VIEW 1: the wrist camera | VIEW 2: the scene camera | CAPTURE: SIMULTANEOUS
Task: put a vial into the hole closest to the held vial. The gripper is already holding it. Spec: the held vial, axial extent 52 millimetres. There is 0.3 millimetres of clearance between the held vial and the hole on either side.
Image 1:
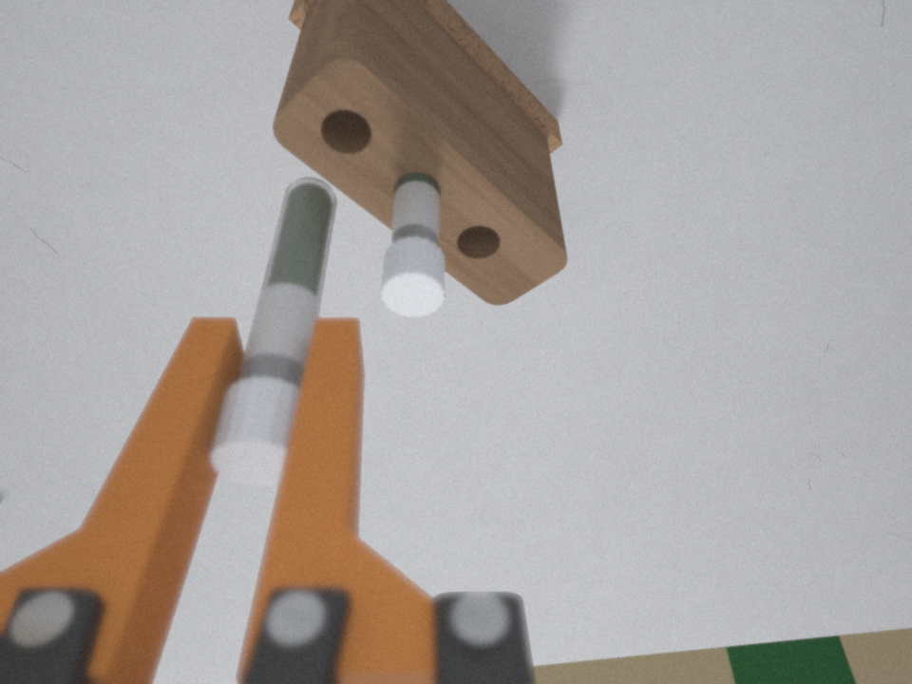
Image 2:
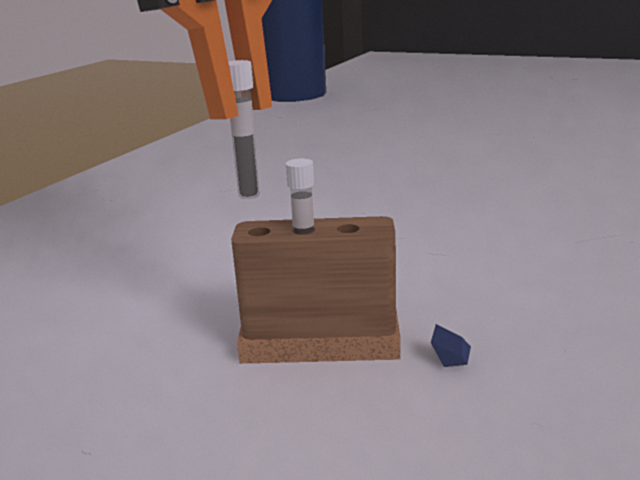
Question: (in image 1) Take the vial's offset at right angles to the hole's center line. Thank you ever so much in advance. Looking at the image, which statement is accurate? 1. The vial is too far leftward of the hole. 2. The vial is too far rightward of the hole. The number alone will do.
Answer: 1
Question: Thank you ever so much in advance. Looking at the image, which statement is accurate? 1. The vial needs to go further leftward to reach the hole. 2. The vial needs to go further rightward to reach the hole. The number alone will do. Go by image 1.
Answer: 2
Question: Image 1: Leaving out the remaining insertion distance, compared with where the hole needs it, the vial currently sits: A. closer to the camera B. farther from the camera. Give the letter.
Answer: B
